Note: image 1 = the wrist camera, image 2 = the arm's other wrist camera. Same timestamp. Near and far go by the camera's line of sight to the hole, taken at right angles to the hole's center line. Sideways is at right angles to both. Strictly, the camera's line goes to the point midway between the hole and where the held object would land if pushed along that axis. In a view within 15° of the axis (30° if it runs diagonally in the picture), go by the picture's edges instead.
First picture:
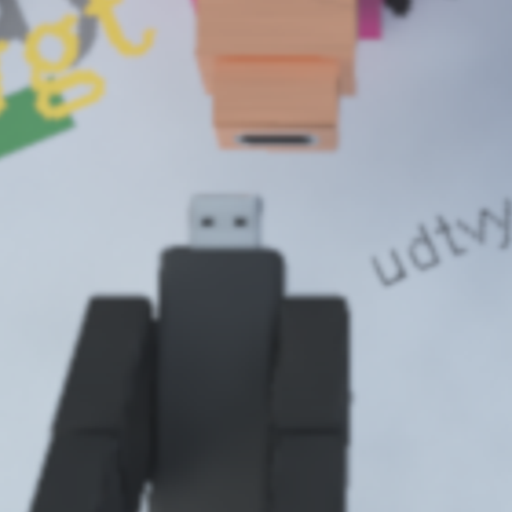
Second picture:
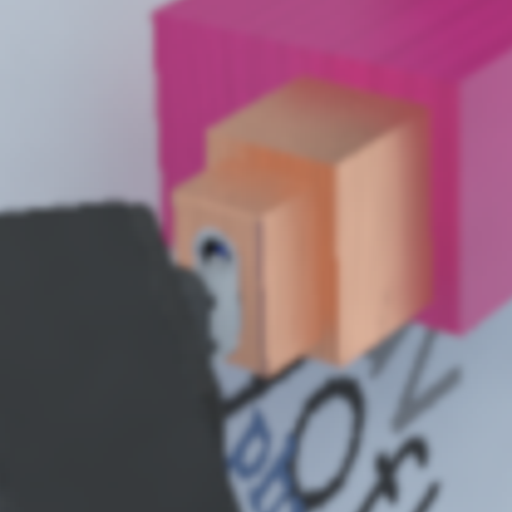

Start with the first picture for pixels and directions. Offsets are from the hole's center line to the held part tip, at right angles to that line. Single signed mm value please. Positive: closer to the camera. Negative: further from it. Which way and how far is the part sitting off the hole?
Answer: 7
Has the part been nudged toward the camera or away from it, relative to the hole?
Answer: Toward it
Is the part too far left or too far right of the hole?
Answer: left
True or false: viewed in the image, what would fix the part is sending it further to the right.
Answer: True
